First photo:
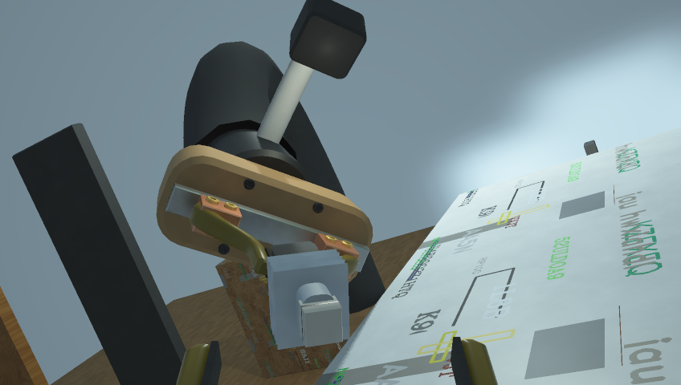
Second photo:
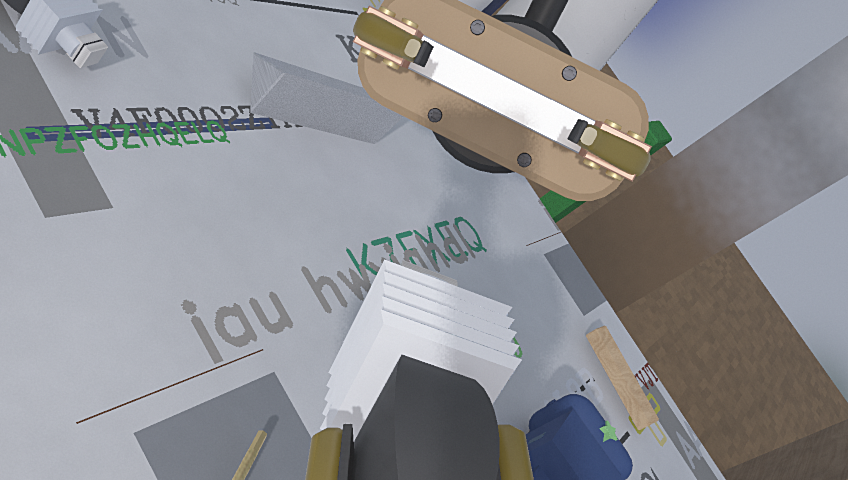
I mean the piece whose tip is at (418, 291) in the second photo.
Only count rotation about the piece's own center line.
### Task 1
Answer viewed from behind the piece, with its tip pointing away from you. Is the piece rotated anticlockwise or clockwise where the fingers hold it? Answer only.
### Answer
clockwise

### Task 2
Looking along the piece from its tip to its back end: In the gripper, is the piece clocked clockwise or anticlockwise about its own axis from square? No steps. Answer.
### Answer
anticlockwise

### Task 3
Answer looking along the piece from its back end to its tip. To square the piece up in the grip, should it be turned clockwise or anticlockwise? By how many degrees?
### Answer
anticlockwise, 25 degrees

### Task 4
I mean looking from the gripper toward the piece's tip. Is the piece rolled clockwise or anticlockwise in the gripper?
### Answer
clockwise

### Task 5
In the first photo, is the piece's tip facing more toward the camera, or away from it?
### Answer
toward
